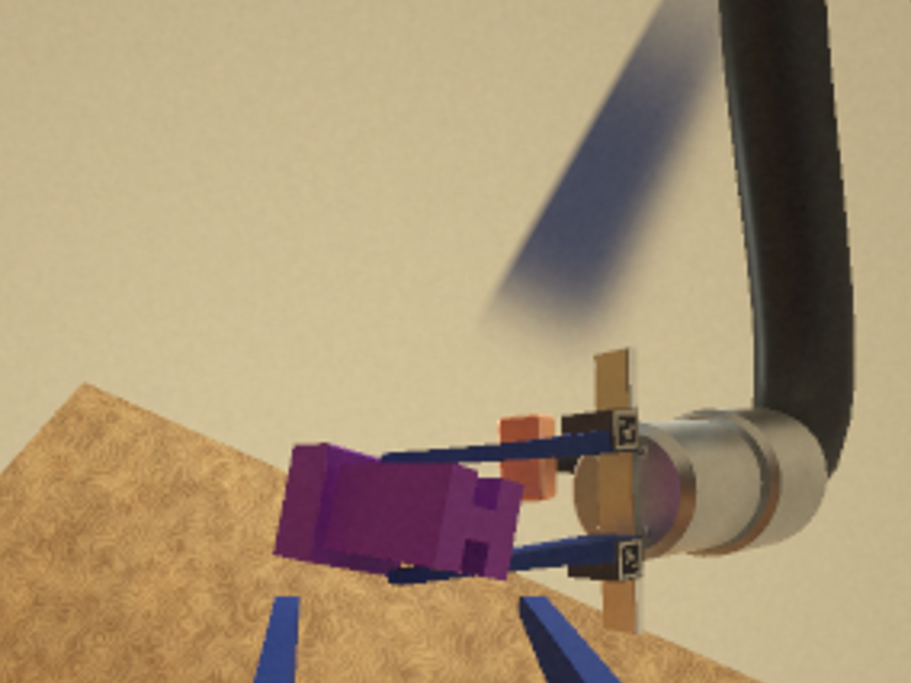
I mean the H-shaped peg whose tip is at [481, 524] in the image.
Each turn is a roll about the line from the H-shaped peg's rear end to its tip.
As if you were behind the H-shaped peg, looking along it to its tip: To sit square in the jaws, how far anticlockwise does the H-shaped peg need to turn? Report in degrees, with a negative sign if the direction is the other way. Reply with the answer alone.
-16
